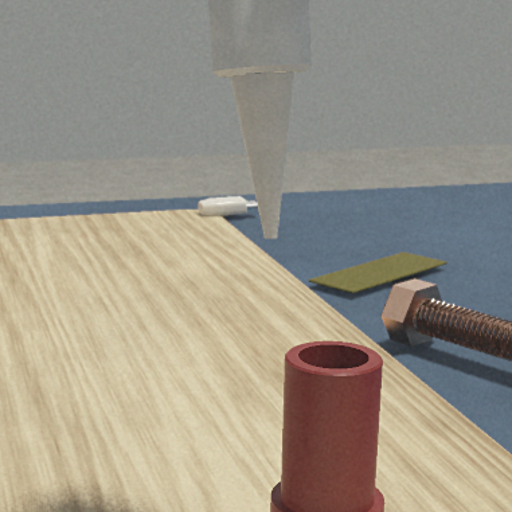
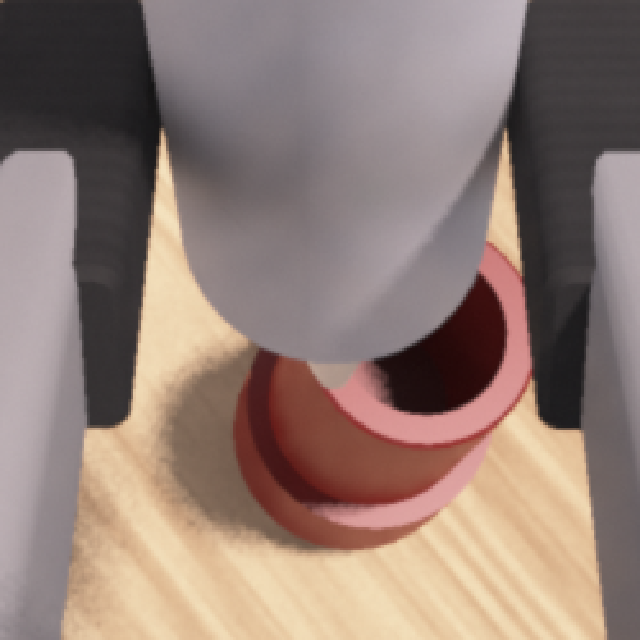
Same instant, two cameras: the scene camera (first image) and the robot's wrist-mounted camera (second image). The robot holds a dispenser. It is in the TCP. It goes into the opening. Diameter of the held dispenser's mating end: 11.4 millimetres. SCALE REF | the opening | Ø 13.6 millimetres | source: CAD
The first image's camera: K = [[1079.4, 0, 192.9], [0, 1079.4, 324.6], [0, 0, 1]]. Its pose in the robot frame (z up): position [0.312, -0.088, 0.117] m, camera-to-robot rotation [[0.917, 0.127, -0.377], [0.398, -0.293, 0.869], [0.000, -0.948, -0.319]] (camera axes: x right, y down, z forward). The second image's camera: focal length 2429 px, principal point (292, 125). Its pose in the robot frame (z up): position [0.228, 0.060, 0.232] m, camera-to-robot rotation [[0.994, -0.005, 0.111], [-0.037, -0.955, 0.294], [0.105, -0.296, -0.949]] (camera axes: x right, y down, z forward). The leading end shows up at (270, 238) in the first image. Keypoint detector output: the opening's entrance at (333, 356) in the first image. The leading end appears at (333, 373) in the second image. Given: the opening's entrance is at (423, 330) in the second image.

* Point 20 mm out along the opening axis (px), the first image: (338, 255)
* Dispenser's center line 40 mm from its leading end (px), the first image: (259, 11)
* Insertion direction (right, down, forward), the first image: [0.00, 0.95, 0.32]
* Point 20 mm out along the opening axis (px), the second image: (467, 270)
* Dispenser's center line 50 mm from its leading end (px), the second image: (334, 73)
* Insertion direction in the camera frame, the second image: [-0.11, 0.30, 0.95]
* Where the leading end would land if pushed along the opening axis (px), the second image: (295, 435)
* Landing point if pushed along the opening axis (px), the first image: (268, 362)

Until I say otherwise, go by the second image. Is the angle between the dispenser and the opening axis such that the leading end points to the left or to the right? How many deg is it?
Right, 7°

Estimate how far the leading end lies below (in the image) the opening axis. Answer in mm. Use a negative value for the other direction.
8.5

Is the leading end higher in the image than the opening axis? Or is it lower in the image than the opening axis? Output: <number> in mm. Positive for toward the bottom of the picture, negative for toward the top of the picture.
8.5

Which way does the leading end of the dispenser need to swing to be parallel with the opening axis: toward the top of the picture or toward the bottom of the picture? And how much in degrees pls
Up, 6°

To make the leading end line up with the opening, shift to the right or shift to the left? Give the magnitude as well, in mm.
Right, 10.1 mm
